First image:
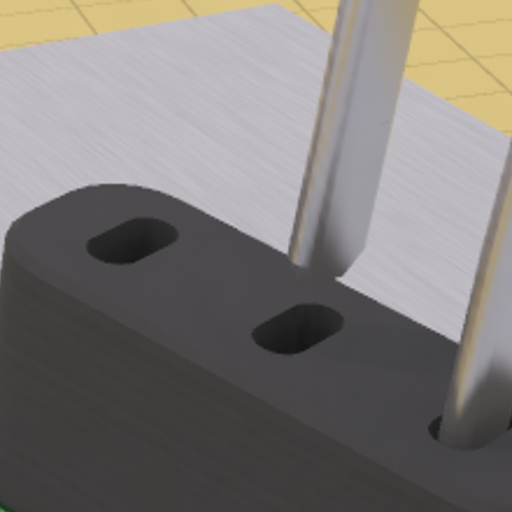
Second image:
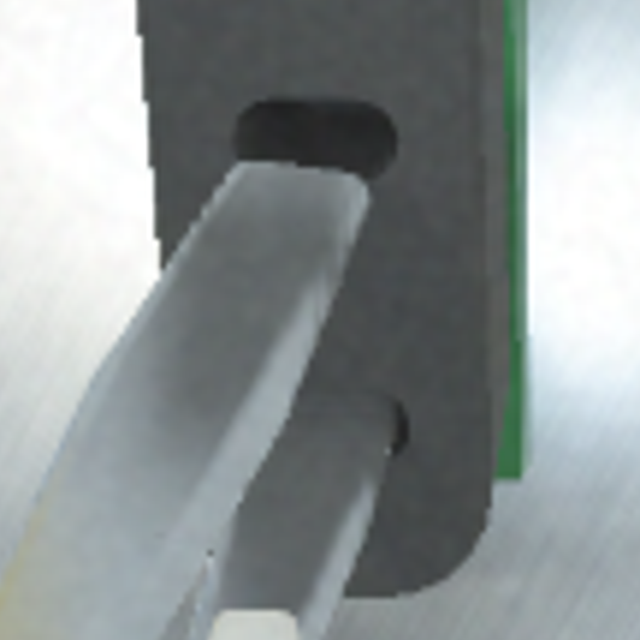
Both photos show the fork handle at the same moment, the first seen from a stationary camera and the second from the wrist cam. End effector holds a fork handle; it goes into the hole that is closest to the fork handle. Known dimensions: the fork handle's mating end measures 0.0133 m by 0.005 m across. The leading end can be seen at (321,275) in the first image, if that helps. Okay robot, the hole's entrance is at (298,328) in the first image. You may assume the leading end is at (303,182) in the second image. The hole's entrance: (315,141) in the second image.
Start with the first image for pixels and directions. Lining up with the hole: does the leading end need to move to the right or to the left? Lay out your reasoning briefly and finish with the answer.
Leading end at (321,275), hole at (298,328)
Gap along the axis ≈ 9.3 mm
Pushed straight in, it lands at (309,334)
Its miss has a component of 11.8 px to the right
Scale that way ≈ 7.38 px/mm
Offset = 11.8 / 7.38 = 1.6 mm
Answer: Left
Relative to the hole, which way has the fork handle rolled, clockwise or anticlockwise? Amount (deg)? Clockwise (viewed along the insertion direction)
8 deg clockwise
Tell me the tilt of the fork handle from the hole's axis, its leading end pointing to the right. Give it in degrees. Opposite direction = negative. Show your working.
Leading end at (321,275)
30 mm back along its center line: (363,78)
If it were straight, that would be at (361,78)
The difference has a component of 2.2 px to the right
At about 7.73 px/mm, that's 2.2 / 7.73 = 0.3 mm
Its back end leans asin(0.3 / 30) = 1° that way, so its leading end points to the left
Answer: -1
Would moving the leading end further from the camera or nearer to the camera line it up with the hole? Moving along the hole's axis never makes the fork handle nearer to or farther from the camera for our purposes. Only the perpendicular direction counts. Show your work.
The first image: leading end at (321,275), hole at (298,328)
The second image: leading end at (303,182), hole at (315,141)
Let g be the gap along the axis, d the offset away from the first image's camera, and s the offset to the right in the first image
s ≈ 1.6 mm
In the first image it looks 7.5 mm out along the axis: 0.86 g + 0.51 d = 7.5
In the second image it looks 3.8 mm out along the axis: 0.25 g - 0.87 d + 0.43 s = 3.8
Solving: g = 9.3 mm, d = -0.9 mm
Answer: Further
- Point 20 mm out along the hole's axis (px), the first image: (324,201)
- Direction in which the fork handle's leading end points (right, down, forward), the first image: [-0.15, 0.85, 0.50]
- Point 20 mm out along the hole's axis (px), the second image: (285,190)
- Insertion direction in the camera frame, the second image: [-0.01, -0.40, 0.92]
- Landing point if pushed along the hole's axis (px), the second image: (316,160)
